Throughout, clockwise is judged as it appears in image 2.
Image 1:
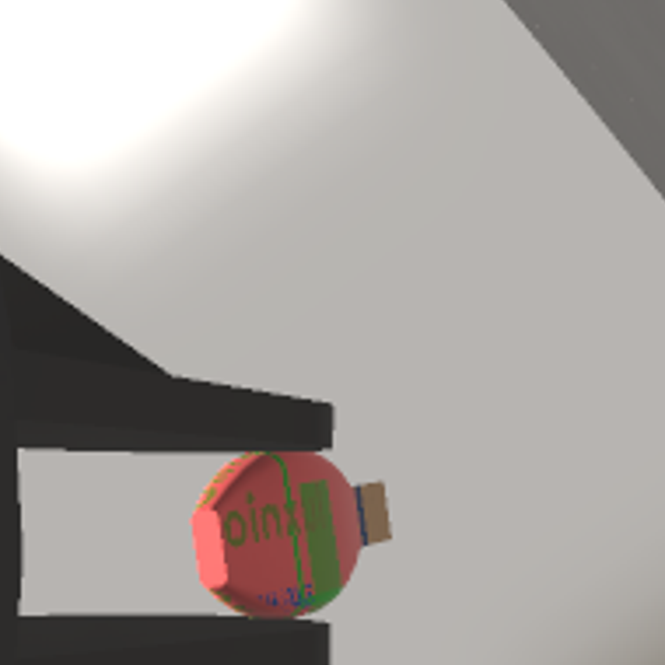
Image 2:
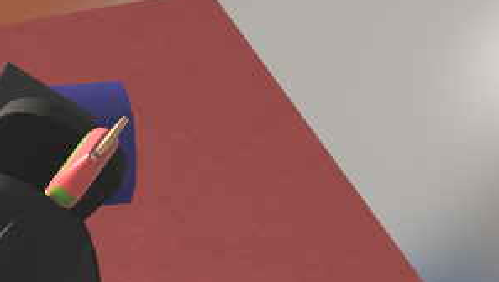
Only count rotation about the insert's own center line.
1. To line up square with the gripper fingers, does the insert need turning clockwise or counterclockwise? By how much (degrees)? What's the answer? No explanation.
counterclockwise, 7°
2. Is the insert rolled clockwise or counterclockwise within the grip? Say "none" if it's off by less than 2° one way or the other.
clockwise
